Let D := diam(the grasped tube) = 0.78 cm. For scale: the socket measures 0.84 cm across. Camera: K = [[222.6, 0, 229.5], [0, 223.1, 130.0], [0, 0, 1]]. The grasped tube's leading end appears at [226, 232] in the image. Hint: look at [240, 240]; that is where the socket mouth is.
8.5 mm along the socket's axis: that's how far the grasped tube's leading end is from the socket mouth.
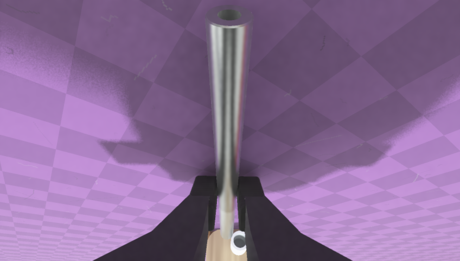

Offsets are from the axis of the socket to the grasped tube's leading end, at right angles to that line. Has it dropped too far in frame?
No
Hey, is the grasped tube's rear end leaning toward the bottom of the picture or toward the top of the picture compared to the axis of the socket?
up
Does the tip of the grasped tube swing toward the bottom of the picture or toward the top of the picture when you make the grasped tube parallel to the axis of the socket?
up
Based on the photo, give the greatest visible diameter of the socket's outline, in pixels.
15 px
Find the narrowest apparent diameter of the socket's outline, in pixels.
13 px
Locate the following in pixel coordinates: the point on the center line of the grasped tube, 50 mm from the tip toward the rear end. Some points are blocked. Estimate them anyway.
[227, 201]
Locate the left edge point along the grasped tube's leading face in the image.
[220, 232]
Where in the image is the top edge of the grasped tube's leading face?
[226, 225]
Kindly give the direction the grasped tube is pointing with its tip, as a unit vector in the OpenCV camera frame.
[-0.01, 0.62, 0.78]
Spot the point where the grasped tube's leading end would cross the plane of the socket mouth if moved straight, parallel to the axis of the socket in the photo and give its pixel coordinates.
[226, 235]
